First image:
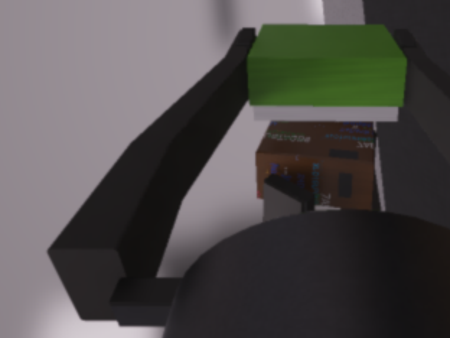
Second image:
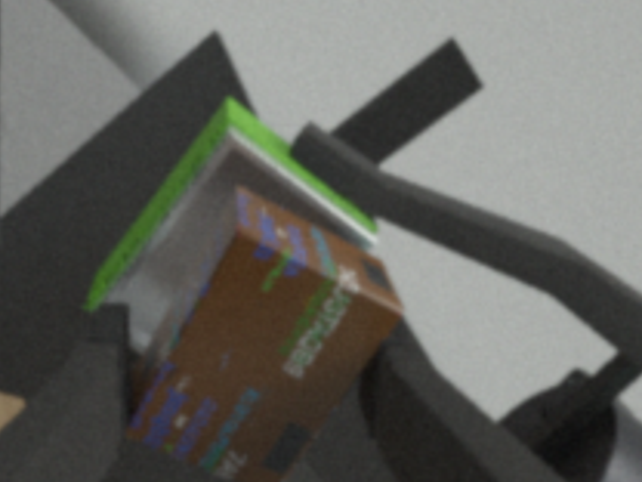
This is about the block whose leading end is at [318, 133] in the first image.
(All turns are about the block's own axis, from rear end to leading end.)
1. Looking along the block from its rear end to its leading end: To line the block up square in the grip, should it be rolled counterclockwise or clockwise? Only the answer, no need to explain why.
Counterclockwise
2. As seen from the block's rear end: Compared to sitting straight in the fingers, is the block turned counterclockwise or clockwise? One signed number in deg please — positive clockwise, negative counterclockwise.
27
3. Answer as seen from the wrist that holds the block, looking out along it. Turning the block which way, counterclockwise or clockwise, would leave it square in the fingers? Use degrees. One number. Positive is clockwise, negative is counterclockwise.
-27
